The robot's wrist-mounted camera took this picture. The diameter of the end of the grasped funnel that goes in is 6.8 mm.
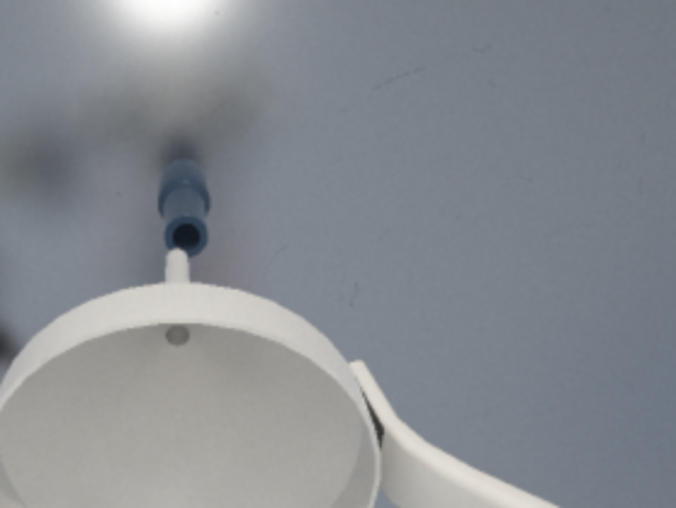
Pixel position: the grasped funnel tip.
(177, 259)
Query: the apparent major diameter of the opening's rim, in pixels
28 px
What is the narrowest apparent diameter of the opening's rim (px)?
27 px
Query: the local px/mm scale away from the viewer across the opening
3.5
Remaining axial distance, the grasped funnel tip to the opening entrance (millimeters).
15.6 mm
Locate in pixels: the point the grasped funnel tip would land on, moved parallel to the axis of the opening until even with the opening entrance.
(176, 238)
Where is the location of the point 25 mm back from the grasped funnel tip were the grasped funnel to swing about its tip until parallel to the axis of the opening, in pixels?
(178, 299)
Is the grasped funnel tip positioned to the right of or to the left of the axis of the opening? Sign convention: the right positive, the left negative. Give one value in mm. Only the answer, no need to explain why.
-2.7
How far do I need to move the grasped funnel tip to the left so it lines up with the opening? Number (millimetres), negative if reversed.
-2.7
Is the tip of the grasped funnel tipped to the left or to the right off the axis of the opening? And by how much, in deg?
right, 1°
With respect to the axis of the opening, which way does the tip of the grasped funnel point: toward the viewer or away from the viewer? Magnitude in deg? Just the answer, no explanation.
toward, 4°
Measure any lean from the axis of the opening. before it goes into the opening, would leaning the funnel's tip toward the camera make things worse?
yes
